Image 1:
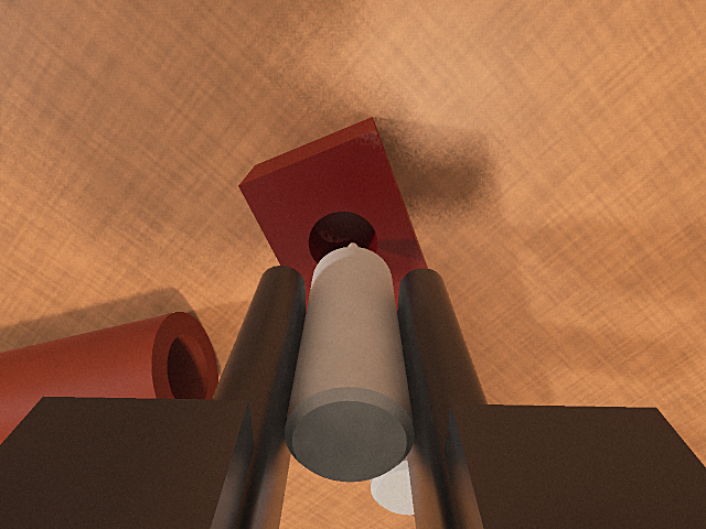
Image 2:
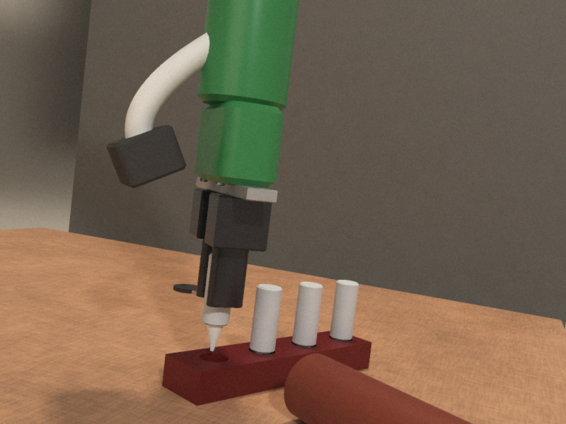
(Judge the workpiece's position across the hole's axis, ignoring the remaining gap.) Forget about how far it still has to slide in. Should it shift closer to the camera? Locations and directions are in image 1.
No
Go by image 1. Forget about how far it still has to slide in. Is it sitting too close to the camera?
Yes
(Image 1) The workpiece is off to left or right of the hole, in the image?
Right
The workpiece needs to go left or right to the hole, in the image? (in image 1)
Left
